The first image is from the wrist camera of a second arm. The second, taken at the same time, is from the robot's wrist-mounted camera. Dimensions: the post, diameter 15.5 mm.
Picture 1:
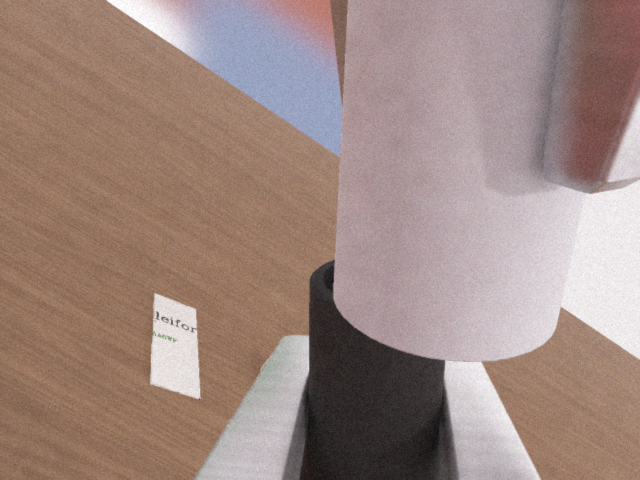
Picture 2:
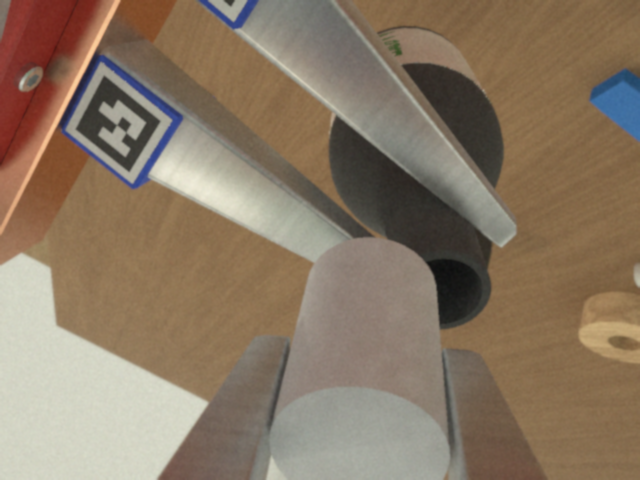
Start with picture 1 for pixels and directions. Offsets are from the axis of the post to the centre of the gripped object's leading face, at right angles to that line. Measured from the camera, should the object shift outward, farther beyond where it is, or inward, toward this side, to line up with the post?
Outward
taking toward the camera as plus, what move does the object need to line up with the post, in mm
-9.4 mm
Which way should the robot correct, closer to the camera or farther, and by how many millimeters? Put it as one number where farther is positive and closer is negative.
+9.4 mm
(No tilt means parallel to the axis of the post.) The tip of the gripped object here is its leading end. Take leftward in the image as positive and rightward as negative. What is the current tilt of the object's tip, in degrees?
2°
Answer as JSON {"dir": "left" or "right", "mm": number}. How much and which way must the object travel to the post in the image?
{"dir": "left", "mm": 6.1}
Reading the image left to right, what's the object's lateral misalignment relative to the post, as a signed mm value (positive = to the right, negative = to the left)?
+6.1 mm
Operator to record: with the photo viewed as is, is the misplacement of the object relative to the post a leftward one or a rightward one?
Rightward
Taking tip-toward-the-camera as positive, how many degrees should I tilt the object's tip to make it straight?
3 degrees
